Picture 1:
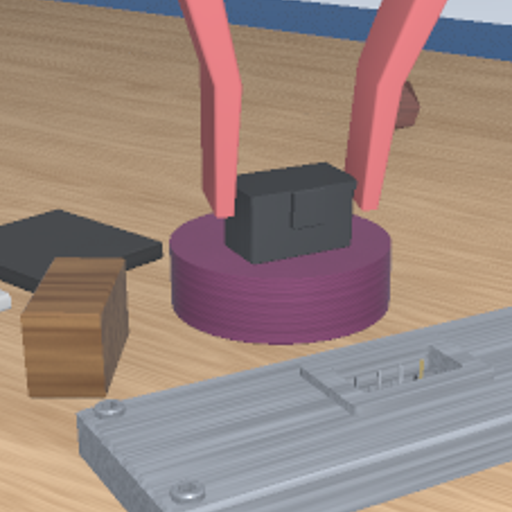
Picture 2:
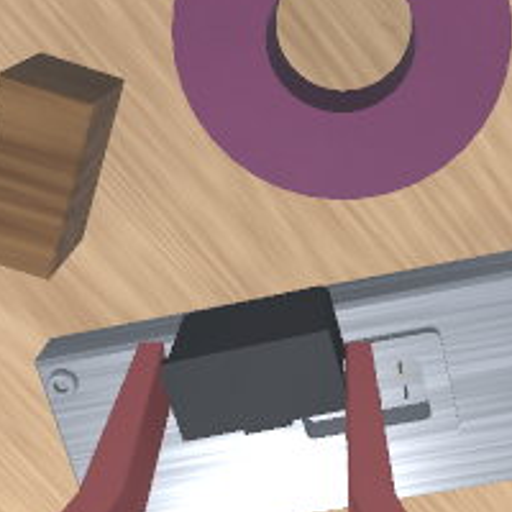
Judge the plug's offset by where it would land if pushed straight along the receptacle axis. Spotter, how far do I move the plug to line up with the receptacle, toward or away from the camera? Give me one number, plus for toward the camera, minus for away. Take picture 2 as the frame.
-25 mm

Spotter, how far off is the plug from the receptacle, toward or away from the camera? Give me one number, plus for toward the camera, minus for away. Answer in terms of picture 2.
+25 mm

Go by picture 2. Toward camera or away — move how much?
25 mm away from the camera.

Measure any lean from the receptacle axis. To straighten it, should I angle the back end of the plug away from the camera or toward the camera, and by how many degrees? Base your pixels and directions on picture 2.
Toward the camera, 2 degrees

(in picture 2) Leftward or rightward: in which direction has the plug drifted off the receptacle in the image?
Leftward

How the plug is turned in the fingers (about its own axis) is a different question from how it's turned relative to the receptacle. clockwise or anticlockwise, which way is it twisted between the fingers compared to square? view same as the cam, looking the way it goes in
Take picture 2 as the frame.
anticlockwise
